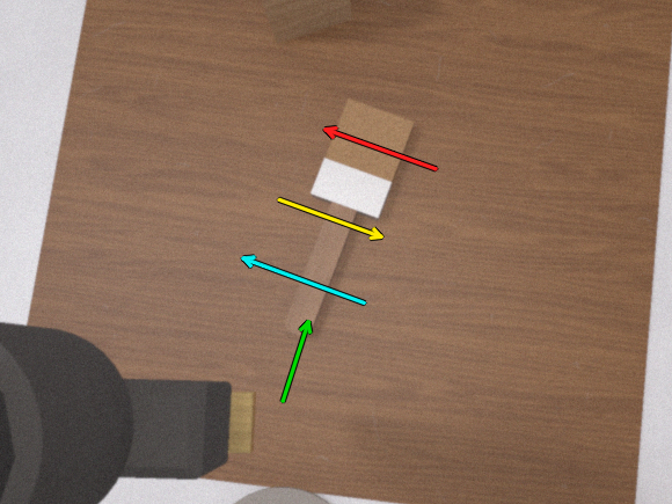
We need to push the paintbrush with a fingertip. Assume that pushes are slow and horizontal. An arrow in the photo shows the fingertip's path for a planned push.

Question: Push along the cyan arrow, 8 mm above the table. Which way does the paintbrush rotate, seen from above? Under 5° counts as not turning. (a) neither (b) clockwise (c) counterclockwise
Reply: b
